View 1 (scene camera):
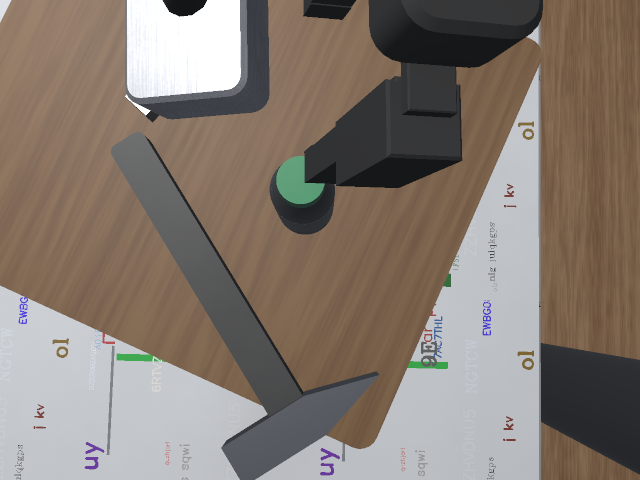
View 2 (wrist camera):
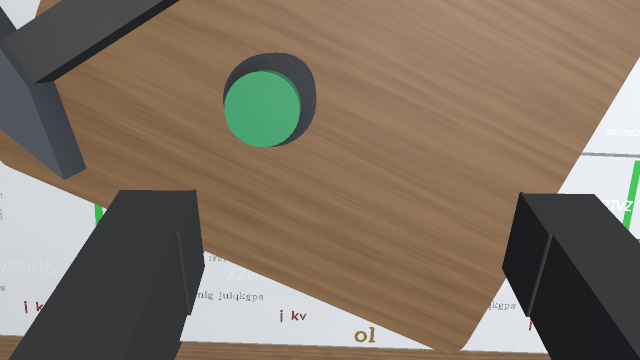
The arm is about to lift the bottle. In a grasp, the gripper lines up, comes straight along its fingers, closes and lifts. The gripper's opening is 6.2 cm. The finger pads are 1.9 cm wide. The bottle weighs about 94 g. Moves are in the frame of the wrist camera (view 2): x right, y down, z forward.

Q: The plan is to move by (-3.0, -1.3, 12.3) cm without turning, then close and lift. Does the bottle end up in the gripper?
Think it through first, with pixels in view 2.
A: Open fingertips: (197, 173) and (338, 174)
Their height above the table: 9.0 cm
Way in: clear.
Between the pads: nothing. They close 0.7 cm to the side of it.
Answer: No.

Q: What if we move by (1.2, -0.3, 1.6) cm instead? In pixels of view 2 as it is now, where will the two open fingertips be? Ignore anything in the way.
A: (268, 210) and (536, 212)

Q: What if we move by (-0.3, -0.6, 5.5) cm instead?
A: (232, 191) and (433, 193)
